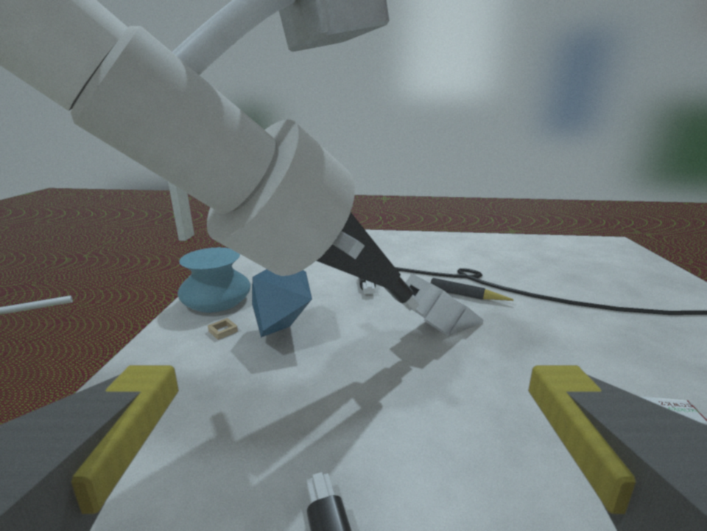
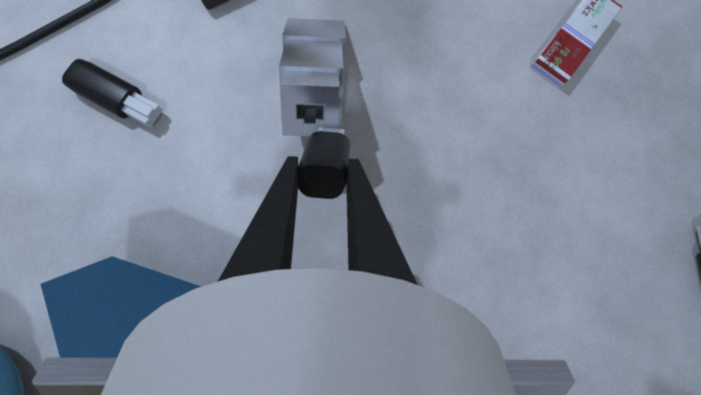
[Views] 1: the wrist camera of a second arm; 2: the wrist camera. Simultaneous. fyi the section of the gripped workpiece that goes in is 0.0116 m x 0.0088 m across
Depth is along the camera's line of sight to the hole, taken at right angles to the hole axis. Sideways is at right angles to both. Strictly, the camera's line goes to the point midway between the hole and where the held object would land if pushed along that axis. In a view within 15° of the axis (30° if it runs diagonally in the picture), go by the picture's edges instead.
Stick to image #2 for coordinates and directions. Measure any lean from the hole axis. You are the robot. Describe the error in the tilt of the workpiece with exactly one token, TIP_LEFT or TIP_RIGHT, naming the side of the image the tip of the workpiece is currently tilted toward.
TIP_RIGHT

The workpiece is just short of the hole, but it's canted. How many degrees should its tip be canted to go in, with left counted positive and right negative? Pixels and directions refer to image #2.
+5°

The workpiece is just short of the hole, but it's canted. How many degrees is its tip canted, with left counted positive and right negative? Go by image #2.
-5°

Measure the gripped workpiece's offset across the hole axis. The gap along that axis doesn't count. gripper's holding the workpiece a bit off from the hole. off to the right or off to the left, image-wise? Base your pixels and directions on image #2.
to the right

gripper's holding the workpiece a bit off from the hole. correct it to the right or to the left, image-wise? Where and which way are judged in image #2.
to the left

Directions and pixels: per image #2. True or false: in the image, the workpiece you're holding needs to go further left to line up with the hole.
True

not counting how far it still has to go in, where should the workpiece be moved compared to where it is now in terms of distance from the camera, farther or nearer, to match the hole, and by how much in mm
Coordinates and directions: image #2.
nearer, 10 mm

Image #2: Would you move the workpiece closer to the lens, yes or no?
Yes

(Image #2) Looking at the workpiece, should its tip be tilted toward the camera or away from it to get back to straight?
toward

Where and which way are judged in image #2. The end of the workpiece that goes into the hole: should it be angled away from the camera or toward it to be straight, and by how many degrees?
Toward the camera, 10°
